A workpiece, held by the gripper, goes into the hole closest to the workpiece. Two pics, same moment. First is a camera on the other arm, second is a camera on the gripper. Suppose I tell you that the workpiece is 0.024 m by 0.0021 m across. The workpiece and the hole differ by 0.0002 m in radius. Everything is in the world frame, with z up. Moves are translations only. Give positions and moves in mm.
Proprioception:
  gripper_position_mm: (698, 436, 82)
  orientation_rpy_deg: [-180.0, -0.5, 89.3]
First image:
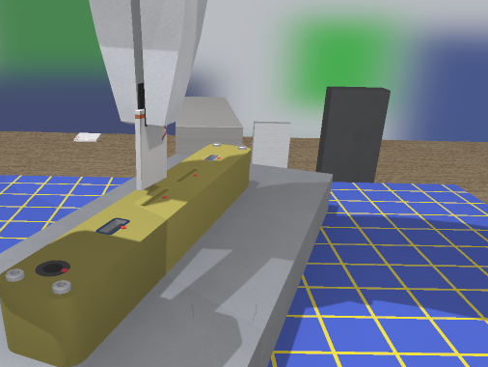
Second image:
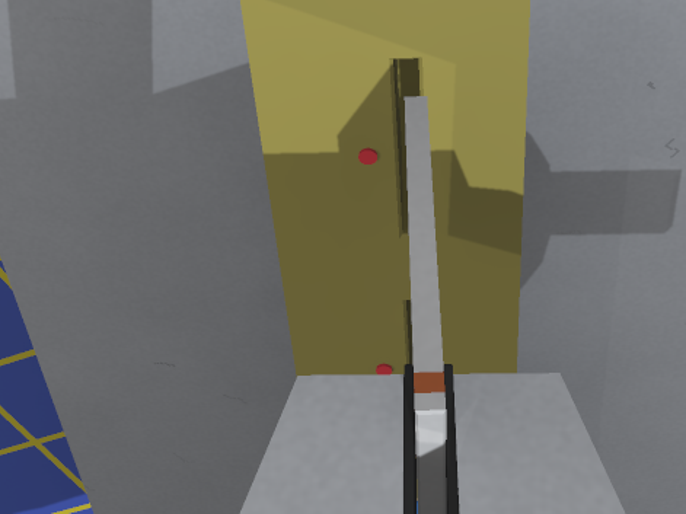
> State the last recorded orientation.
[-180.0, -0.5, 89.3]
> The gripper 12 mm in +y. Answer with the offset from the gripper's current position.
(0, 12, 0)
